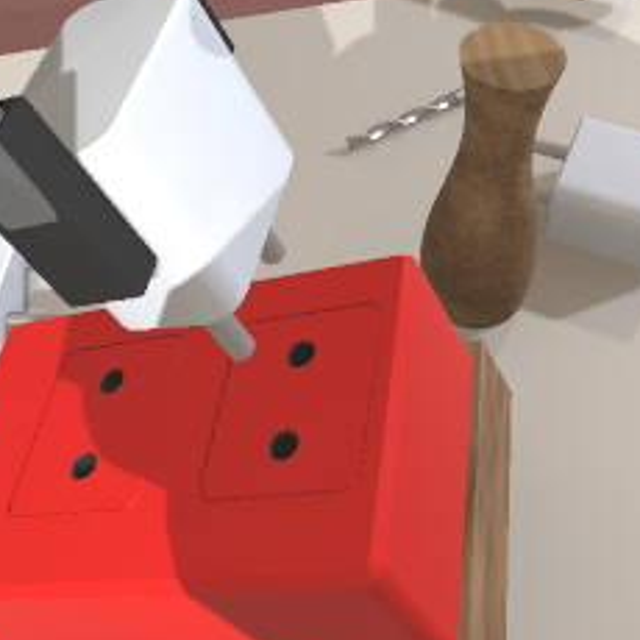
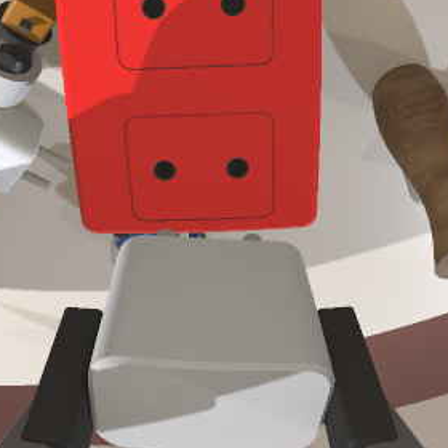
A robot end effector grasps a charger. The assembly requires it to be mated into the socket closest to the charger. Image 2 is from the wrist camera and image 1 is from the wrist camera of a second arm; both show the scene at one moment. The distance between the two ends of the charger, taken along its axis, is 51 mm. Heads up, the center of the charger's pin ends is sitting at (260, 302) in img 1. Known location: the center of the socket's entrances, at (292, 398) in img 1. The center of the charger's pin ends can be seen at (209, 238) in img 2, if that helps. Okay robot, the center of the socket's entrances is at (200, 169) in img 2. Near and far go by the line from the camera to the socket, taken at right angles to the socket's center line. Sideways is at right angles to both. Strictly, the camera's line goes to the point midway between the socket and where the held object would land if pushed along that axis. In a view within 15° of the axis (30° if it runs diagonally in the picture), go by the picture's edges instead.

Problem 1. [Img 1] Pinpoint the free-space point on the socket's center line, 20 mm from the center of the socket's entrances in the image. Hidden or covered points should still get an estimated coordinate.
(239, 332)
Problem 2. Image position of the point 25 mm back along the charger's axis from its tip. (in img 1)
(183, 199)
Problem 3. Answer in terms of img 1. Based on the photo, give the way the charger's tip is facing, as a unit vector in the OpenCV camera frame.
[0.43, 0.66, 0.61]
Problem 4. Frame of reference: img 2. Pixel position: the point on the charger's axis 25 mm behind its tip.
(209, 309)
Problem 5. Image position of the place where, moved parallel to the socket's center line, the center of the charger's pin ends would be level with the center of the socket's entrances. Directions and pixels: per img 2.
(209, 188)
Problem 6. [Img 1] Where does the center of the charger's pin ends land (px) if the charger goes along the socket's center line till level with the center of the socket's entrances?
(322, 385)
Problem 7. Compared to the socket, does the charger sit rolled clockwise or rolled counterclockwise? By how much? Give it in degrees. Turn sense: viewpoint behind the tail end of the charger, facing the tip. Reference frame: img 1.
6 degrees clockwise
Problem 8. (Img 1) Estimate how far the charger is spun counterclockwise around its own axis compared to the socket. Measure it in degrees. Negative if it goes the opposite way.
-6
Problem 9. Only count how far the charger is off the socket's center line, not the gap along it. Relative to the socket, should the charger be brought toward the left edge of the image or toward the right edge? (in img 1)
It should be brought toward the left edge.
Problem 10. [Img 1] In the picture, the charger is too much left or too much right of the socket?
Too much right
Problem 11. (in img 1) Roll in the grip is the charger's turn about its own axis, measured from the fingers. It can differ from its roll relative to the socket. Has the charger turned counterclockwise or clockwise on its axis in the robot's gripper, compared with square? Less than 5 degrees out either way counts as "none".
none
